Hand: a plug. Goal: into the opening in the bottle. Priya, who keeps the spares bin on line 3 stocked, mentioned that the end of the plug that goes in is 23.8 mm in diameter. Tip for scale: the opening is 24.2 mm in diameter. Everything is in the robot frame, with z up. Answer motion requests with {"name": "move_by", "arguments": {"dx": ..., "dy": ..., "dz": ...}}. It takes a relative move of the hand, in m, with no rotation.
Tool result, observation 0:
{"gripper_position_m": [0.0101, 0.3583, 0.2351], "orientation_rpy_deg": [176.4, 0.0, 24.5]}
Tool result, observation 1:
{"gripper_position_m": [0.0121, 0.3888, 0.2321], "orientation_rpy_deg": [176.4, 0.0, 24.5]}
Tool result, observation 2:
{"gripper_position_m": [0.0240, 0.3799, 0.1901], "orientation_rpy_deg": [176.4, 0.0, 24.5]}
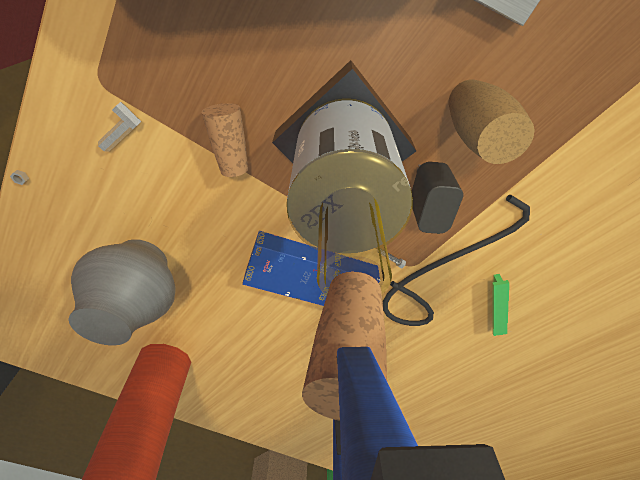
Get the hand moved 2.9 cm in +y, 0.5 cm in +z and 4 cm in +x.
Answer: {"name": "move_by", "arguments": {"dx": 0.0400, "dy": 0.0290, "dz": 0.0050}}
